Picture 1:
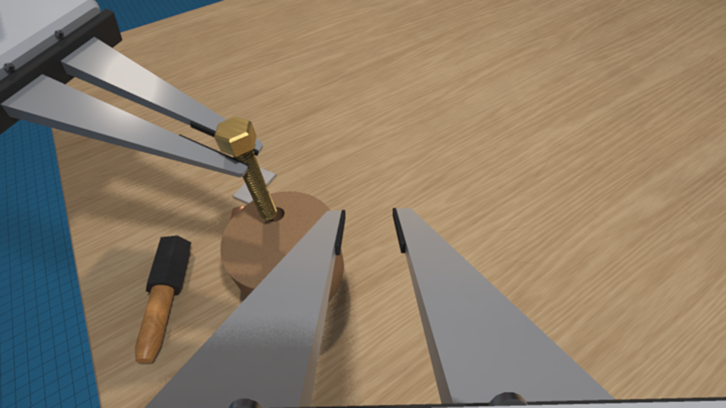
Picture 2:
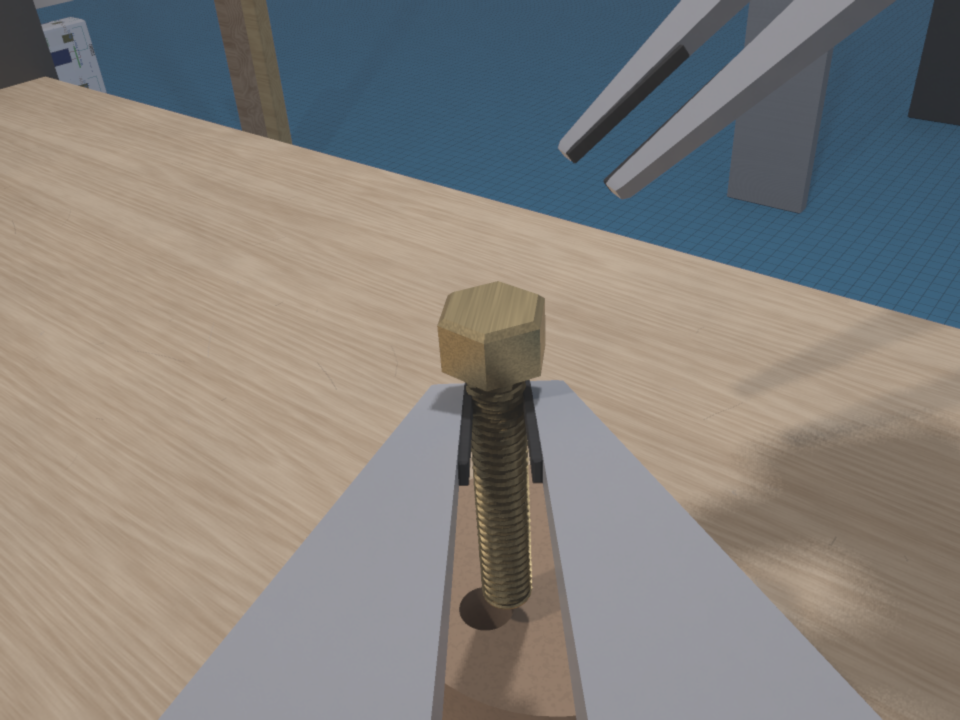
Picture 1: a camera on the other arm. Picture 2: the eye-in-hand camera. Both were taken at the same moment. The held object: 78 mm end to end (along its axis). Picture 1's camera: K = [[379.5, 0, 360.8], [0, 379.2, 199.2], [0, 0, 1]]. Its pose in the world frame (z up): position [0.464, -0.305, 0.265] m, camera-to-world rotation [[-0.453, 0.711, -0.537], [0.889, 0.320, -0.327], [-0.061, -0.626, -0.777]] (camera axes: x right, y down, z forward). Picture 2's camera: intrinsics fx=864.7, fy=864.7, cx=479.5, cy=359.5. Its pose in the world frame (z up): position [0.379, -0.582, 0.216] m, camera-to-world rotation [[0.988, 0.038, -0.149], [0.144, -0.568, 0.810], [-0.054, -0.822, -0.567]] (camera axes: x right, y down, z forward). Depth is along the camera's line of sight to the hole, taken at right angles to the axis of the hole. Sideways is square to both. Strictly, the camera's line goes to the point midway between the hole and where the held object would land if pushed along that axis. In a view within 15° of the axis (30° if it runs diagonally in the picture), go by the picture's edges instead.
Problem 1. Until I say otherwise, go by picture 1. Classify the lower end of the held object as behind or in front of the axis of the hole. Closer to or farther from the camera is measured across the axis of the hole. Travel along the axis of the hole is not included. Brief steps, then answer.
Picture 1: lower end at (268,213), hole at (275,214)
Picture 2: lower end at (507,590), hole at (486,608)
Let g be the gap along the axis, d the offset away from picture 1's camera, and s the offset to the right in picture 1
s ≈ -4.4 mm
In picture 1 it looks 2.1 mm out along the axis: 0.64 g + 0.77 d + 0.01 s = 2.1
In picture 2 it looks 3.5 mm out along the axis: 0.64 g - 0.51 d + 0.58 s = 3.5
Solving: g = 7.0 mm, d = -3.1 mm
=> in front
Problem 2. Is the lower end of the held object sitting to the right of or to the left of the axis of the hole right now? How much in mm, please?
left, 4.4 mm
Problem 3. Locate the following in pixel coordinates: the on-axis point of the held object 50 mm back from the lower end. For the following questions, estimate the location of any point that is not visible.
(247,164)
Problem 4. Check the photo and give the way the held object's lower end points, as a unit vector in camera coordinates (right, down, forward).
[0.06, 0.63, 0.78]
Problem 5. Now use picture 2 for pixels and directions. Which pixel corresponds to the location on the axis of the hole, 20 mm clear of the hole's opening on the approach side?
(481,550)
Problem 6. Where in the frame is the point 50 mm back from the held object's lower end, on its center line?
(498,425)
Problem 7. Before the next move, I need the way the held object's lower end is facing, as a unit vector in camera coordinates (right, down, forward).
[0.05, 0.82, 0.57]
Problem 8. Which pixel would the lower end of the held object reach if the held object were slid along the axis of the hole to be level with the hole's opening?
(508,610)
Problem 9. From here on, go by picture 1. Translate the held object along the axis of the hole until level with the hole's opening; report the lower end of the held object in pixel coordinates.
(271,219)
